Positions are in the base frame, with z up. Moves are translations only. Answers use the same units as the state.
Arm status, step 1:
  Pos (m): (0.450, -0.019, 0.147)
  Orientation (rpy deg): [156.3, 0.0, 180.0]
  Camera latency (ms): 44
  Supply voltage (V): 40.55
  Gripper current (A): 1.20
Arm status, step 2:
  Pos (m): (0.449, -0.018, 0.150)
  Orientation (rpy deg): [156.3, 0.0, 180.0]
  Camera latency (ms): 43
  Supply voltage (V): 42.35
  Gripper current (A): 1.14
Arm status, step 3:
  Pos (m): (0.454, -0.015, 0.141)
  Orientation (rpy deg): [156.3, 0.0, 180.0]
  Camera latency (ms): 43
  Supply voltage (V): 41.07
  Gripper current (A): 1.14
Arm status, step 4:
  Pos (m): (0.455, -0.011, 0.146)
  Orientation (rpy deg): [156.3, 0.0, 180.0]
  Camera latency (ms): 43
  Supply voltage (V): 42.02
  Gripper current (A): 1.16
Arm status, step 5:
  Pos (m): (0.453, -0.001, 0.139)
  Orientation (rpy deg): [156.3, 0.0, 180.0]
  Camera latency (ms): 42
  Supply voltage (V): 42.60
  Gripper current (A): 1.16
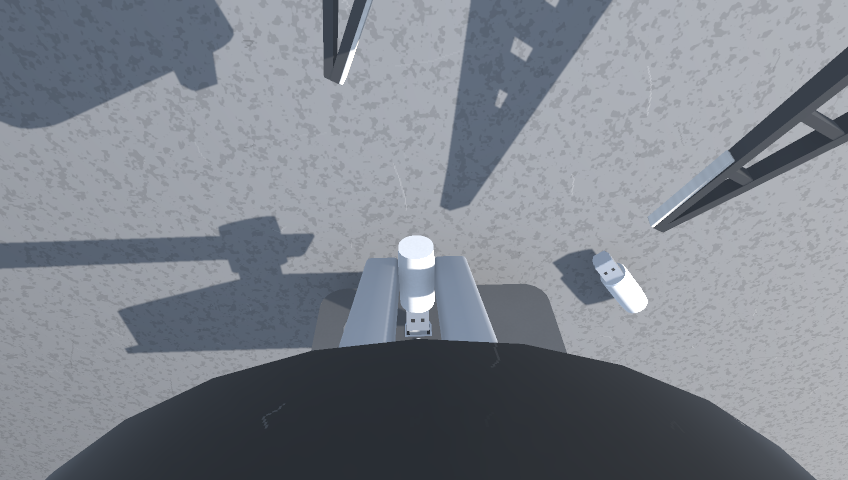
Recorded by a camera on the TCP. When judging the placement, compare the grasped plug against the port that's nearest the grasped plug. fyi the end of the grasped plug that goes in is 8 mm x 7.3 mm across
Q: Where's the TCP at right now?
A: (0.453, -0.001, 0.139)
